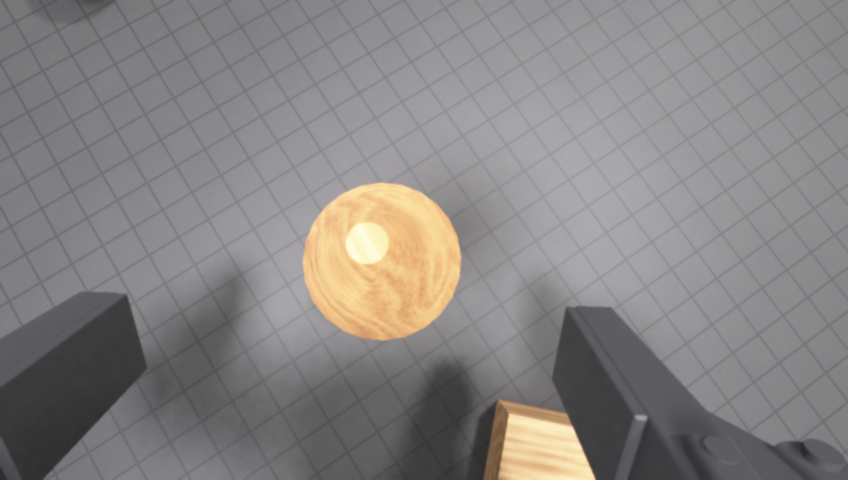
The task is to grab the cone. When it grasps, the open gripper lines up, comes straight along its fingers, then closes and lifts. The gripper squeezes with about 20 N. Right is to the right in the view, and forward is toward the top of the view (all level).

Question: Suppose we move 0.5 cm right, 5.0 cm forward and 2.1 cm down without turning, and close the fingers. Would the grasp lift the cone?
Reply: No.

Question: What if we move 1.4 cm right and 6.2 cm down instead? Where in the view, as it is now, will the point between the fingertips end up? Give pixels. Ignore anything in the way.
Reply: [407, 321]

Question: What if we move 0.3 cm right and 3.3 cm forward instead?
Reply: [364, 212]
